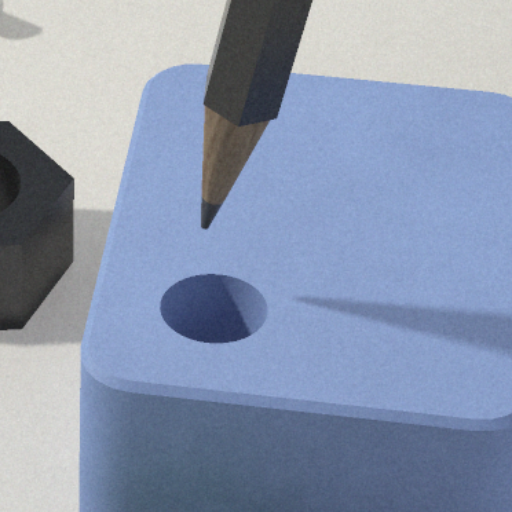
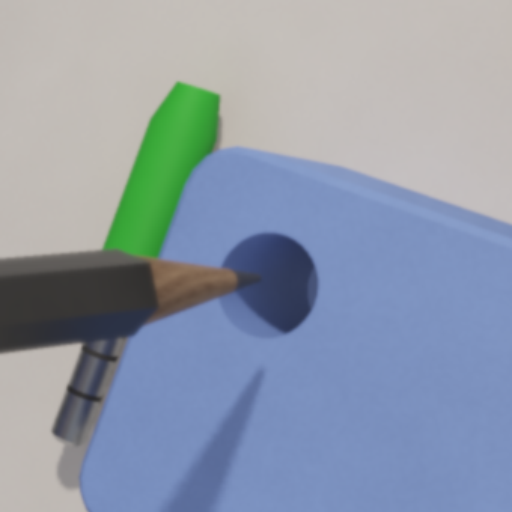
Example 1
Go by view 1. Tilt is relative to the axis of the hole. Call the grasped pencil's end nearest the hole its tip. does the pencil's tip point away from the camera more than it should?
yes
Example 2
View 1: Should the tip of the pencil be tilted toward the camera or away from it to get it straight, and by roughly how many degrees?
Toward the camera, 10°
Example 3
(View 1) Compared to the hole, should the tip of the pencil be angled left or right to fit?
Right.
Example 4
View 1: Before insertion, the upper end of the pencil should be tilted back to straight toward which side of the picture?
Left
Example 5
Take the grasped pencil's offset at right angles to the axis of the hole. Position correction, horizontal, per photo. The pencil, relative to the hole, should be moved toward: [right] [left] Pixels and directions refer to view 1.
Right
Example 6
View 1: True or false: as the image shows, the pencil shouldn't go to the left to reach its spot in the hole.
True
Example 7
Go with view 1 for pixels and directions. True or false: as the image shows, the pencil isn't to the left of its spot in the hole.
False
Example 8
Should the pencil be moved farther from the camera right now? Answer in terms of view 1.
No
